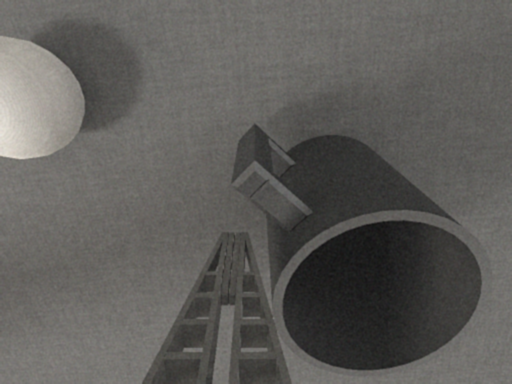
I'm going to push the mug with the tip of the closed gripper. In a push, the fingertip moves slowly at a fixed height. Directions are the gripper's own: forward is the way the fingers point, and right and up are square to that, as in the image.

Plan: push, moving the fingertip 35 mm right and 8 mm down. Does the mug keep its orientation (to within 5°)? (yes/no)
yes

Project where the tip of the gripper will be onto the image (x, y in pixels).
(321, 253)

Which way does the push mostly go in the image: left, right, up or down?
right

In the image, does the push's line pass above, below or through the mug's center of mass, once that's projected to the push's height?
Through it

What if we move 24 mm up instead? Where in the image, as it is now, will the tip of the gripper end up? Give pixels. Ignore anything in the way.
(232, 182)

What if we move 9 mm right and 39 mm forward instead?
(257, 195)

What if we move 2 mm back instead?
(234, 240)

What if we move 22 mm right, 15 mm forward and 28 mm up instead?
(289, 157)
